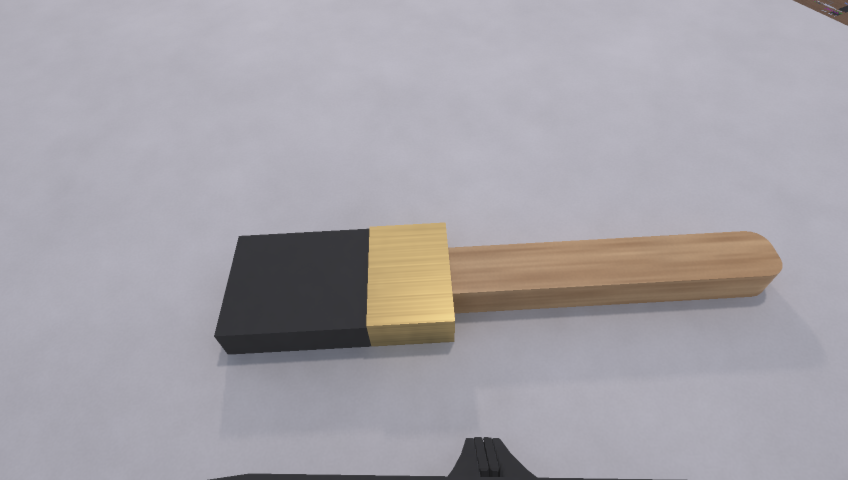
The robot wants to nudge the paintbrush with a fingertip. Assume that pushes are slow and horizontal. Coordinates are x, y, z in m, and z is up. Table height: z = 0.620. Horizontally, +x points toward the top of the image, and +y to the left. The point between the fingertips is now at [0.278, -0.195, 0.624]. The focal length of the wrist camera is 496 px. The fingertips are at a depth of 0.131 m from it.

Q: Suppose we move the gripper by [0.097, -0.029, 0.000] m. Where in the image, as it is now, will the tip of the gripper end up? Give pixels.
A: [538, 184]

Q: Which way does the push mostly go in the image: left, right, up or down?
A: up

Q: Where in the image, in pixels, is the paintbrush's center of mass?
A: [456, 279]

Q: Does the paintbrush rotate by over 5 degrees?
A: Yes.
